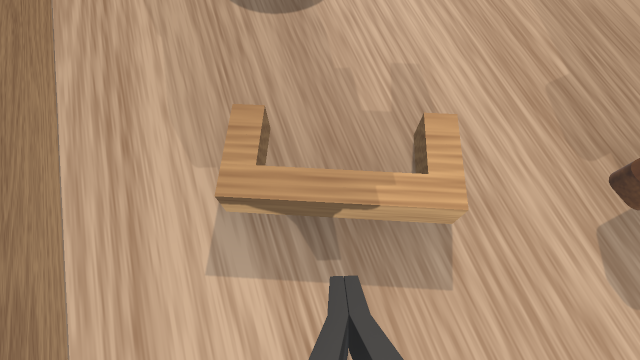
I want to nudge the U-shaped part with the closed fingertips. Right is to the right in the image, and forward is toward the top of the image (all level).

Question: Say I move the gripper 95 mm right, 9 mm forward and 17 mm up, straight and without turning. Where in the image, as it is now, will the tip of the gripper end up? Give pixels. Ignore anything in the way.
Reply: [580, 265]

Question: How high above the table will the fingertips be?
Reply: 35 mm

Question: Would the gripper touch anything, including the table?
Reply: No
